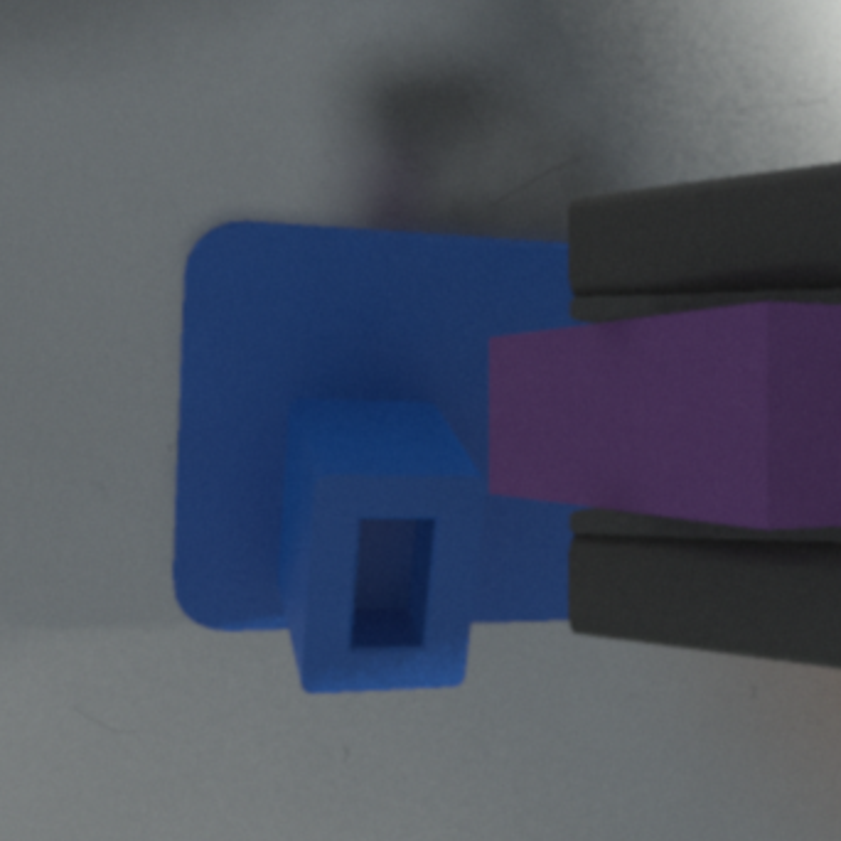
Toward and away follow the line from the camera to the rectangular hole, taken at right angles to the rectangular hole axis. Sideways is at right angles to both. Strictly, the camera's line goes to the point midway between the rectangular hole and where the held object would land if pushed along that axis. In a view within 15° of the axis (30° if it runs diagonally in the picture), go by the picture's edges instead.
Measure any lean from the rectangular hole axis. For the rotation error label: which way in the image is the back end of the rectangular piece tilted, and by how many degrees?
Right, 17°
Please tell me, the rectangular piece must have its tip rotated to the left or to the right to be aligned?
To the right.
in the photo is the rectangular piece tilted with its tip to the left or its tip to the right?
left
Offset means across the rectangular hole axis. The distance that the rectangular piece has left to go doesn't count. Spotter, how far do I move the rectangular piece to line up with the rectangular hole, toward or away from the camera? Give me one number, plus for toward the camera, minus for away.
-13.7 mm
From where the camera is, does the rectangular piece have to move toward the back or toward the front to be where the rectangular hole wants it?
back
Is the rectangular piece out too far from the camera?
No
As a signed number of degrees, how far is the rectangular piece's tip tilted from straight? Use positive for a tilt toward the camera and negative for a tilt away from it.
-12°
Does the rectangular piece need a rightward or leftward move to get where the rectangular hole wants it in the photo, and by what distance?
Leftward, 18.6 mm
